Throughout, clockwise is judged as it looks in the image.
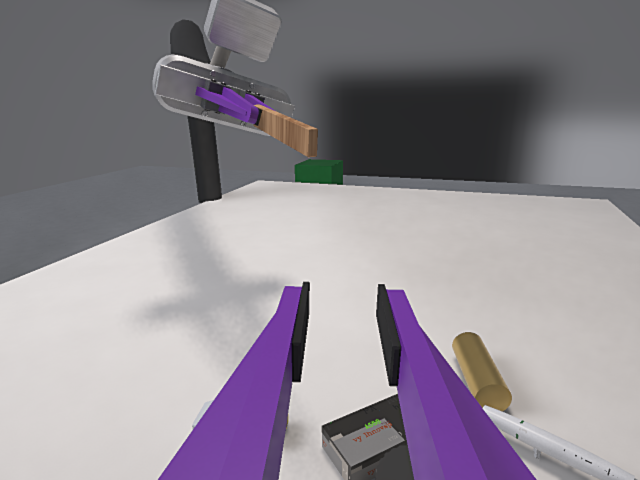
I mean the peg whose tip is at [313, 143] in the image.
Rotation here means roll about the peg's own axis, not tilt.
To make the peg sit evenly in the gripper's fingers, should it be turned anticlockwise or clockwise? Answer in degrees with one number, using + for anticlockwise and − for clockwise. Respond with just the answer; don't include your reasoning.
-16
